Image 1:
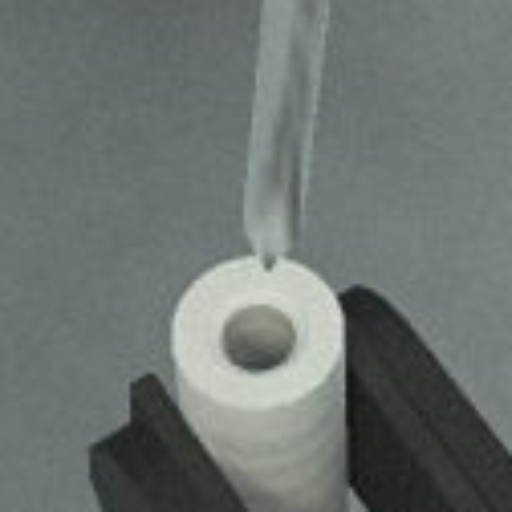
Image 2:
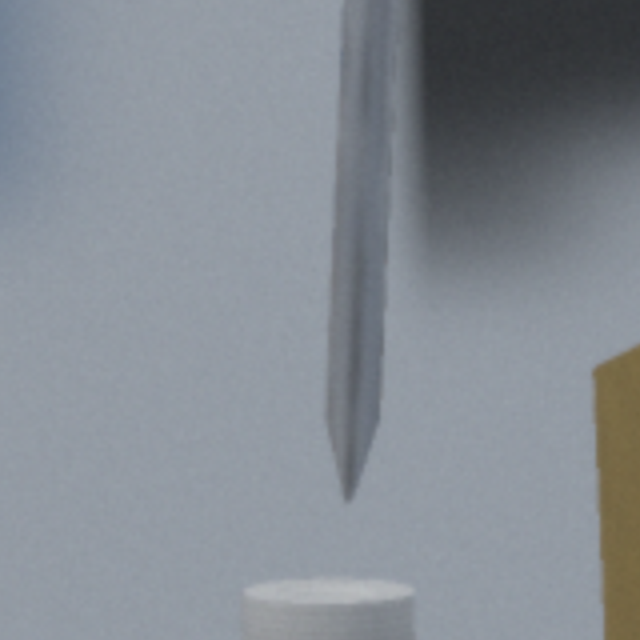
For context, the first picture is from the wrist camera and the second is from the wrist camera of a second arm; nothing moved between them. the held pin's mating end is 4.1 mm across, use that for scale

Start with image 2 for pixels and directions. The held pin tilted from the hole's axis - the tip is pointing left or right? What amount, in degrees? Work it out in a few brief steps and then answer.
Tip at (348, 501)
30 mm back along its center line: (366, 96)
If it were straight, that would be at (345, 98)
The difference has a component of 20.7 px right
At about 13.35 px/mm, that's 20.7 / 13.35 = 1.6 mm
Its tail end leans asin(1.6 / 30) = 3° that way, so its tip points left
=> left, 3 deg

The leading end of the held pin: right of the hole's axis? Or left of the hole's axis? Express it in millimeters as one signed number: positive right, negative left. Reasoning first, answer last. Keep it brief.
Tip at (348, 501), hole at (328, 590)
Gap along the axis ≈ 6.4 mm
Pushed straight in, it lands at (349, 589)
Its miss has a component of 20.3 px right
Scale that way ≈ 13.6 px/mm
Offset = 20.3 / 13.6 = 1.5 mm
=> 1.5

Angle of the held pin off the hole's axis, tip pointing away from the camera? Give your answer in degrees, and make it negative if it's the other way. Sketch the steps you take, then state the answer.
If it were straight, the held pin would be seen about 84° from end-on
It's seen about 80° from end-on
Its tail end leans 84 - 80 = 4° towards the camera, so its tip points away from the camera
=> 4

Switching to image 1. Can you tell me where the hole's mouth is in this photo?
(257, 330)

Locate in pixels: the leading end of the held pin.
(267, 267)

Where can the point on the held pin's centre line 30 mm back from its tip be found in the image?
(293, 28)

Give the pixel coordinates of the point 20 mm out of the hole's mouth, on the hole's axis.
(247, 176)

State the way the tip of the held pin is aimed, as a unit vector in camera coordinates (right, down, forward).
[-0.09, 0.67, 0.74]

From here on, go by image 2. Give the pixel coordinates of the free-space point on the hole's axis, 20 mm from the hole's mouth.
(327, 317)

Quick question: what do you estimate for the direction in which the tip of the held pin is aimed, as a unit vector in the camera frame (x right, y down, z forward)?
[-0.05, 1.00, -0.01]

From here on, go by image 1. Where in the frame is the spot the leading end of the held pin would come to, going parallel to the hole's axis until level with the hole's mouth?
(270, 314)

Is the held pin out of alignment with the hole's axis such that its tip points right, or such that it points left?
left
